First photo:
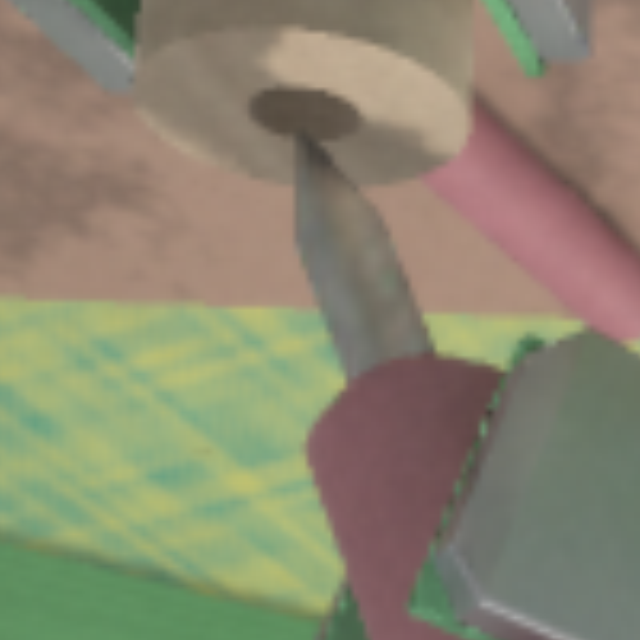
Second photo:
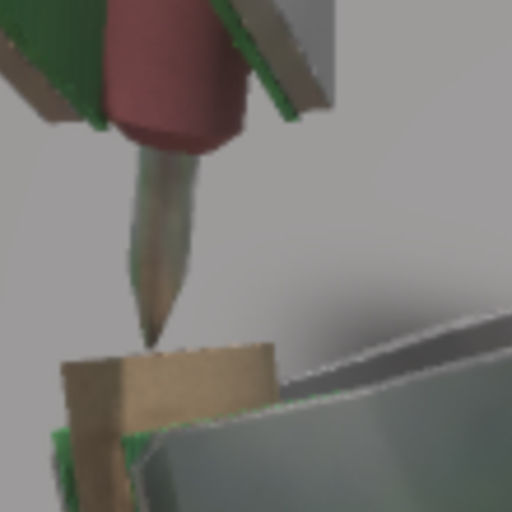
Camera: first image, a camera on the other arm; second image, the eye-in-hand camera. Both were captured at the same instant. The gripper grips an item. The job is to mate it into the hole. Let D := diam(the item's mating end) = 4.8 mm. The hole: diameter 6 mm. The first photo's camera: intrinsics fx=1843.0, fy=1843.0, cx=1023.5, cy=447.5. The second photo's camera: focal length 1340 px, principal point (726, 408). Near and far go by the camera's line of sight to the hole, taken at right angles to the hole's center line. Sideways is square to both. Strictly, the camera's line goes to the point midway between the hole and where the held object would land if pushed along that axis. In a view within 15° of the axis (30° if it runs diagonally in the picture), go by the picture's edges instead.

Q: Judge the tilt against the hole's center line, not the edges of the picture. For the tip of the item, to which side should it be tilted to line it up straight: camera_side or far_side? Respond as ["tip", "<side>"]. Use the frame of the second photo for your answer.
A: ["tip", "camera_side"]
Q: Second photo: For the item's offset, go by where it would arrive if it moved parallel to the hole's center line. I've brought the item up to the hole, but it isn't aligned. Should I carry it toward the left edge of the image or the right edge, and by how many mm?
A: The right edge, 2 mm
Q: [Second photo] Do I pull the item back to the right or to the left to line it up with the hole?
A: right
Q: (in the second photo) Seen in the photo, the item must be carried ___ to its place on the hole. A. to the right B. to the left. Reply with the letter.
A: A
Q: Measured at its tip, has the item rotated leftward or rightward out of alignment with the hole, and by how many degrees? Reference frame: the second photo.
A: Leftward, 11.5°
